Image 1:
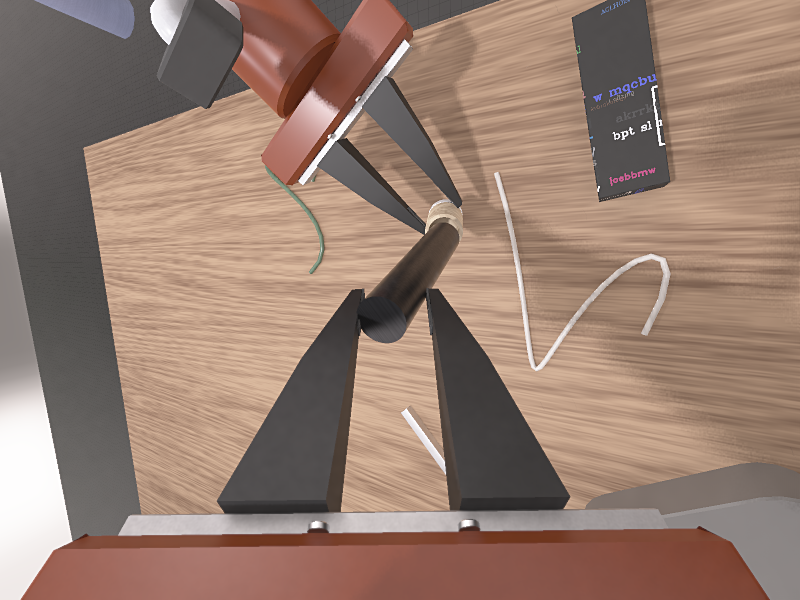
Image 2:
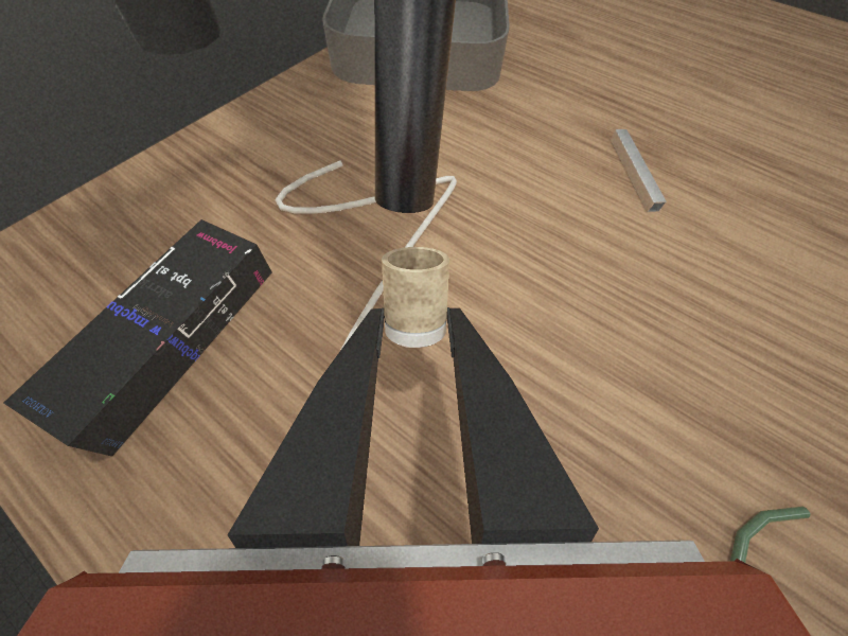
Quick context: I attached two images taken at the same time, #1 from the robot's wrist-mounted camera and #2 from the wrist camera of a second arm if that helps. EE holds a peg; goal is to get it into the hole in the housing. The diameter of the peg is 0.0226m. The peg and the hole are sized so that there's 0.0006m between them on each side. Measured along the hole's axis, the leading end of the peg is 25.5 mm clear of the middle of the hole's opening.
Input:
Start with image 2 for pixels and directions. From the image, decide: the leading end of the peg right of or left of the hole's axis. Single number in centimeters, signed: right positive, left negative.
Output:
-0.43
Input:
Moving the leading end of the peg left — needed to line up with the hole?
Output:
no
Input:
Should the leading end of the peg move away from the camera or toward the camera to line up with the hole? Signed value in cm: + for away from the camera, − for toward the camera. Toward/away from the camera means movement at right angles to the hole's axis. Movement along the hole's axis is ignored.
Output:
0.36
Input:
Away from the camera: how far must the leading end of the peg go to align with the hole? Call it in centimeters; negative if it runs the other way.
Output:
0.36
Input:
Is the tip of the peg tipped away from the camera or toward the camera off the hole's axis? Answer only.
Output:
away
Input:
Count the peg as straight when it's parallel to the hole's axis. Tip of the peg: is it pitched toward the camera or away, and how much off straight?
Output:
Away, 11°
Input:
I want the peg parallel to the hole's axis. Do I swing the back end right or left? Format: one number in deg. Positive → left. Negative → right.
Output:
4
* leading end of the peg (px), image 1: [443, 238]
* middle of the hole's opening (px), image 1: [443, 232]
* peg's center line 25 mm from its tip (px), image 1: [434, 250]
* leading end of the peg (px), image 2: [404, 199]
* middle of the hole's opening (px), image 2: [415, 258]
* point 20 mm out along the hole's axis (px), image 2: [415, 211]
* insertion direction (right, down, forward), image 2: [-0.01, 0.86, 0.51]
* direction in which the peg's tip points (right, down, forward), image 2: [-0.09, 0.74, 0.67]
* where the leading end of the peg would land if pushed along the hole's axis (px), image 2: [405, 261]
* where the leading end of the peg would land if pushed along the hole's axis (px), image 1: [444, 225]
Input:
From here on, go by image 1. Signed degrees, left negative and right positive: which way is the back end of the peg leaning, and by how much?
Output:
-11°
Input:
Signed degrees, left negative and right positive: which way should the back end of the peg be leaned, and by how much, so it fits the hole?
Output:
+11°
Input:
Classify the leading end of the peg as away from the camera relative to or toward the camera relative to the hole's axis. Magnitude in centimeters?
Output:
toward, 0.56 cm
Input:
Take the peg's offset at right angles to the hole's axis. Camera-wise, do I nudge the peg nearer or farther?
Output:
farther
